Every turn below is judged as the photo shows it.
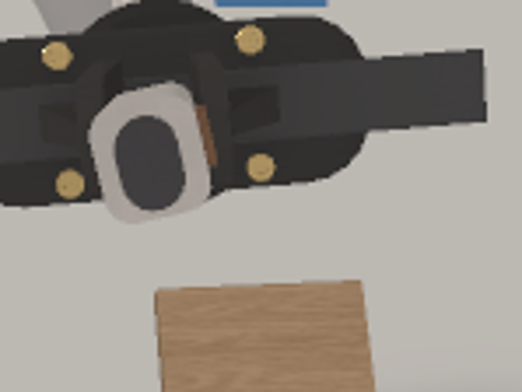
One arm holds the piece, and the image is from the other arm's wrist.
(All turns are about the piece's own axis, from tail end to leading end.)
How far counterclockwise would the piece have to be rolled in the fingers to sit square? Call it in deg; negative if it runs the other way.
-8.3

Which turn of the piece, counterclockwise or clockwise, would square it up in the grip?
clockwise
